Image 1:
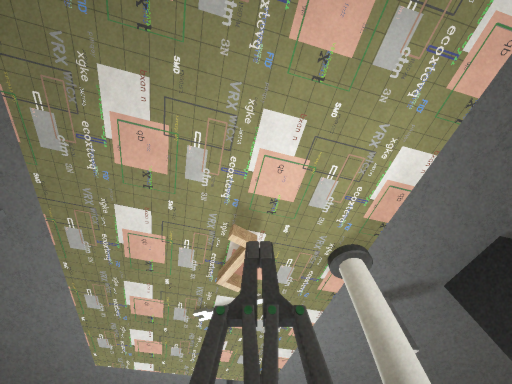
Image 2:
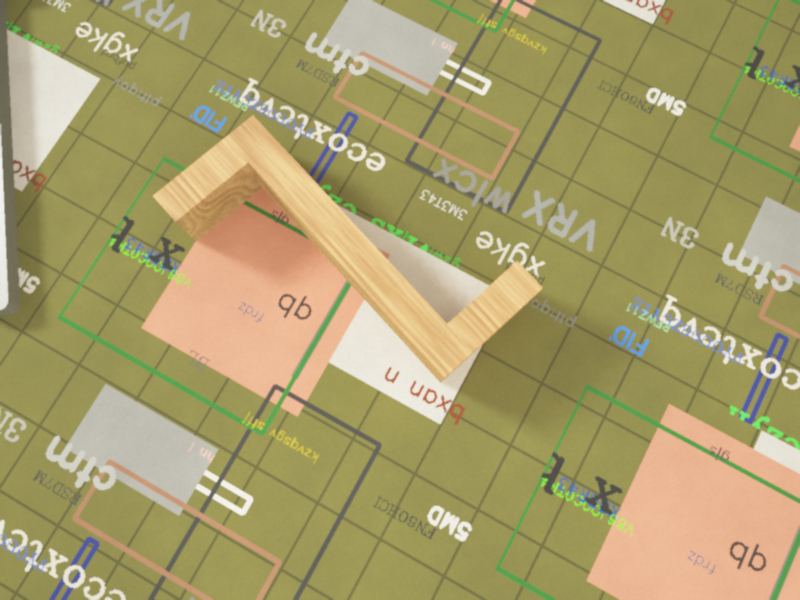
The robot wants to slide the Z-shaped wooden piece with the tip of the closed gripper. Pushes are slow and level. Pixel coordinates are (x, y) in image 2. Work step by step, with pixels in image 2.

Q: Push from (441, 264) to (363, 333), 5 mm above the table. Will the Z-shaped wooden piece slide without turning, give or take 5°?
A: Center of mass: (348, 250)
Looking along the push, its line passes 31 mm left of the center of mass.
Pushing on the left turns it clockwise.
Answer: No.
